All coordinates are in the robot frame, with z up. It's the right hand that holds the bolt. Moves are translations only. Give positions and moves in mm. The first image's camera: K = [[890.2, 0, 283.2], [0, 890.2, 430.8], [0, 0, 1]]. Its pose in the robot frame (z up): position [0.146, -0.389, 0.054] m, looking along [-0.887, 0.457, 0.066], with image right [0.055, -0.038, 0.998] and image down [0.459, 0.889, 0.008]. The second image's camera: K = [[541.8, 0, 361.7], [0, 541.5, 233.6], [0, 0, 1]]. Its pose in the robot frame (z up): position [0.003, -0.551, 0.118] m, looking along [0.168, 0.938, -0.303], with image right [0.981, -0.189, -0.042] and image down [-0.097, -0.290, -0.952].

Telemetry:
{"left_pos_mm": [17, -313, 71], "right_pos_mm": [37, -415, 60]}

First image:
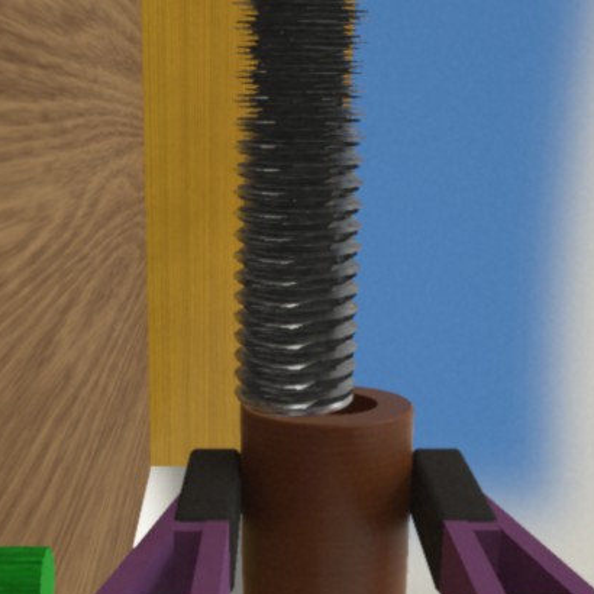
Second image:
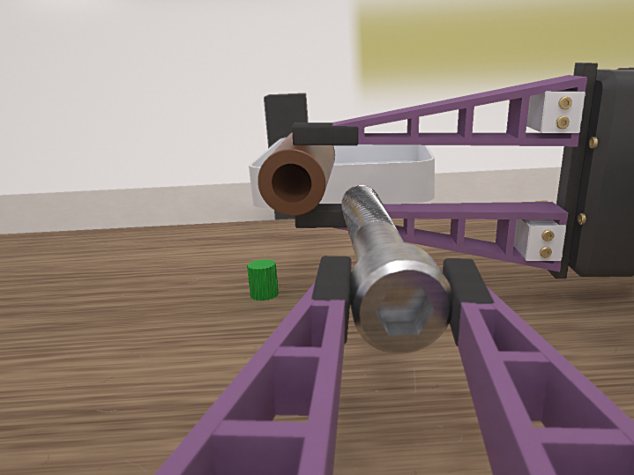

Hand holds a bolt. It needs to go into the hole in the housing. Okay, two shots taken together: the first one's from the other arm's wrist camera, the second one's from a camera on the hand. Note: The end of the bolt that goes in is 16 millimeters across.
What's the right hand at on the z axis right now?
60 mm
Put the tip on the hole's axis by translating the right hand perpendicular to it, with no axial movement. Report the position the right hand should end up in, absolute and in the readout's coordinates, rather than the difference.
[9, -409, 67]
